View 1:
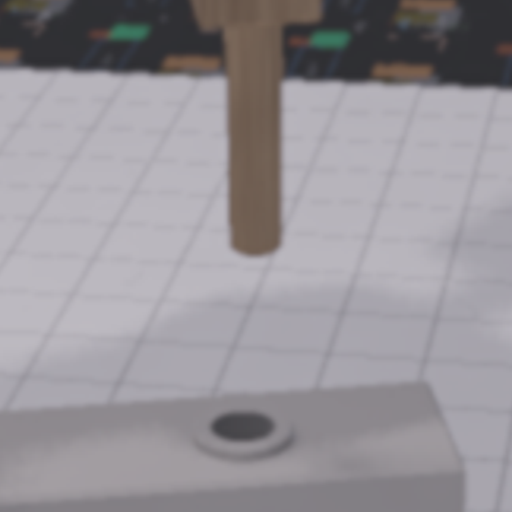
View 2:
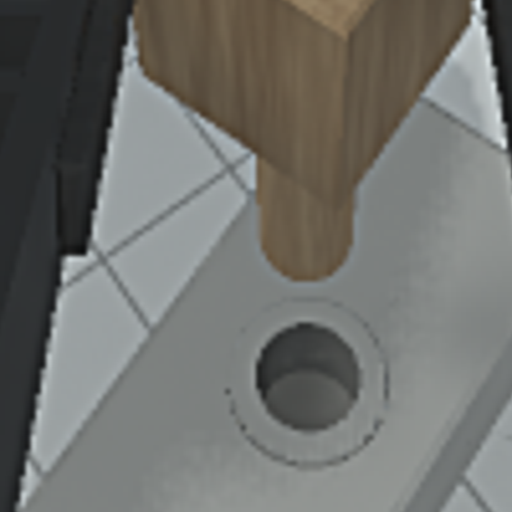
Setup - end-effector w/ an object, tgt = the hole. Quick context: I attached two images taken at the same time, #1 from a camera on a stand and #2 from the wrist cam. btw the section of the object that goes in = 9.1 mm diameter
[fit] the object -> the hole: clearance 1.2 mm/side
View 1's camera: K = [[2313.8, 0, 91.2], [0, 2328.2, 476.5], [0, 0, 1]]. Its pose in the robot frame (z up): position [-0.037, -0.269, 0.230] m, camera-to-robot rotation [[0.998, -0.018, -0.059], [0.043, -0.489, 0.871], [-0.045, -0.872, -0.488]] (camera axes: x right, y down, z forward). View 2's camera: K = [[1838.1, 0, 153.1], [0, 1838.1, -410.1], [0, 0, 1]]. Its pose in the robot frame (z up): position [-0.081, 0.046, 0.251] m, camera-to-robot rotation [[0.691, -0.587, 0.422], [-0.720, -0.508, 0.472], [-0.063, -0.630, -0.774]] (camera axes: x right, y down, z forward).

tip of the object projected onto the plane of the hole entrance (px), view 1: (257, 419)
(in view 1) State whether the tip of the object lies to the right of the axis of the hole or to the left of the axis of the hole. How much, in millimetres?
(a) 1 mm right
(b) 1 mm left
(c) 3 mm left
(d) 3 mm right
d
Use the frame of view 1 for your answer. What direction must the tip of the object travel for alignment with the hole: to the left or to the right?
left
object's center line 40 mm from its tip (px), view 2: (306, 59)
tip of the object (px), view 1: (255, 248)
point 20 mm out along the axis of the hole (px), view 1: (241, 321)
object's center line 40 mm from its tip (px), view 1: (253, 15)
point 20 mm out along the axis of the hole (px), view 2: (308, 317)
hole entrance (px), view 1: (242, 426)
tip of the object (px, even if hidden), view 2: (305, 238)
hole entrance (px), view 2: (308, 376)
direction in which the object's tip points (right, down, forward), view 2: [0.06, 0.63, 0.77]
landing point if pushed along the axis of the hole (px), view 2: (305, 341)
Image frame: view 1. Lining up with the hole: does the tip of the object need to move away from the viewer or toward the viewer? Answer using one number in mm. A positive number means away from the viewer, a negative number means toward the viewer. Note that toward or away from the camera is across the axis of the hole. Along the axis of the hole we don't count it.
-3
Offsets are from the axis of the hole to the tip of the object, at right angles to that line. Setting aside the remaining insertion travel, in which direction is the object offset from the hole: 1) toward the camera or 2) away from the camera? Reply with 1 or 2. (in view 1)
2
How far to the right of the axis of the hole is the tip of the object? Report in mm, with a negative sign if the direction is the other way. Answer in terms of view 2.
0
